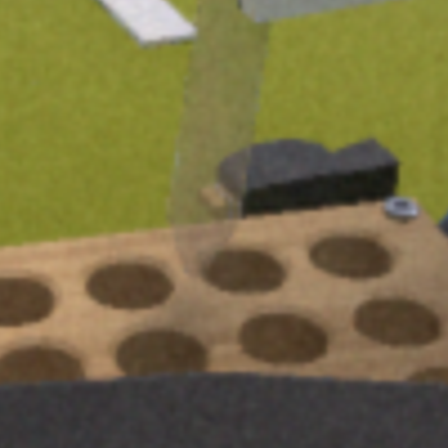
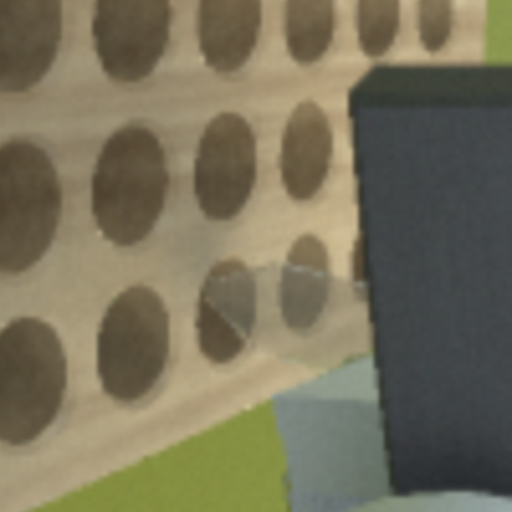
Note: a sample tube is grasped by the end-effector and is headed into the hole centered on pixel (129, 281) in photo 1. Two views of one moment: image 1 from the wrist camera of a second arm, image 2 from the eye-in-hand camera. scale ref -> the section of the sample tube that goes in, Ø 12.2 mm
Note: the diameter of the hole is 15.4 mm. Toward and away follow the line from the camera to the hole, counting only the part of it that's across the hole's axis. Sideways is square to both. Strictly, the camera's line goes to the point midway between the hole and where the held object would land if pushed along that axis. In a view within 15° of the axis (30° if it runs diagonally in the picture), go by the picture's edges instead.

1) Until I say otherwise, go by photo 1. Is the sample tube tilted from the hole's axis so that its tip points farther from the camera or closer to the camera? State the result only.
closer
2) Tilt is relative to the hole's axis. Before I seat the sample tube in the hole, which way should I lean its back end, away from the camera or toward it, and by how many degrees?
Toward the camera, by 3 degrees.
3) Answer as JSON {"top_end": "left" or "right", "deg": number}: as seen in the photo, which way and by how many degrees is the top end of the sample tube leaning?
{"top_end": "right", "deg": 5}
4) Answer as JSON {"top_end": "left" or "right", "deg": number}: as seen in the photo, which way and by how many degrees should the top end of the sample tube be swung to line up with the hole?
{"top_end": "left", "deg": 5}
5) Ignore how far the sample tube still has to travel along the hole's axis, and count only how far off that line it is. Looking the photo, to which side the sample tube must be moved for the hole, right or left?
Left
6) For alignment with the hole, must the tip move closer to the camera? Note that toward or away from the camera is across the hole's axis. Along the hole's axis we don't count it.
no
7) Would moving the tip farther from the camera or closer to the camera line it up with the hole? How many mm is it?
farther, 2.6 mm
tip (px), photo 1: (193, 274)
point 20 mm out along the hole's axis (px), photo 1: (133, 180)
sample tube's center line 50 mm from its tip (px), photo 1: (236, 2)
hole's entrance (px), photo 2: (233, 311)
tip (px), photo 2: (212, 290)
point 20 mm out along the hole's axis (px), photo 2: (353, 336)
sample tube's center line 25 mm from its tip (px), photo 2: (361, 332)
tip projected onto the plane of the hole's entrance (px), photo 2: (191, 286)
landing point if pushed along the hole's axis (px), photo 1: (192, 292)
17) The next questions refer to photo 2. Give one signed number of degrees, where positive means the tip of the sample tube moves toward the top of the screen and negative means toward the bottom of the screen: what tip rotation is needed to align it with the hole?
-3
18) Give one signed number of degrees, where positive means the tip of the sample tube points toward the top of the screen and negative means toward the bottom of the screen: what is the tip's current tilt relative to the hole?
3
